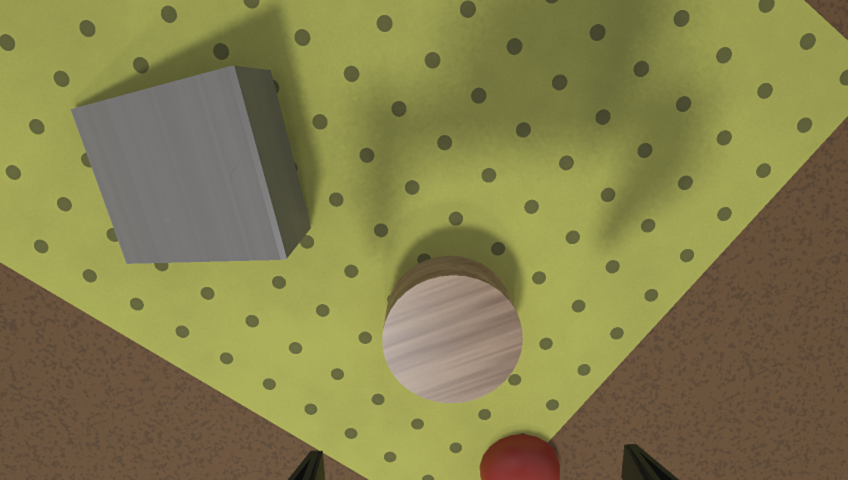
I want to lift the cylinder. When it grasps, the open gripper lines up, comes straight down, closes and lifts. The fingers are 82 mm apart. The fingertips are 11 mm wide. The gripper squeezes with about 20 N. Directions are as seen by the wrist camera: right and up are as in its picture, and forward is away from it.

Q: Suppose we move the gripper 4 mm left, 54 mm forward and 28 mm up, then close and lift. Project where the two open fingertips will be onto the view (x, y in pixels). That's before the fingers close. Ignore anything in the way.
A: [341, 332] and [559, 327]

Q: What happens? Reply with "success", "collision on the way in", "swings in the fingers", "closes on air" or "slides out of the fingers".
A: success
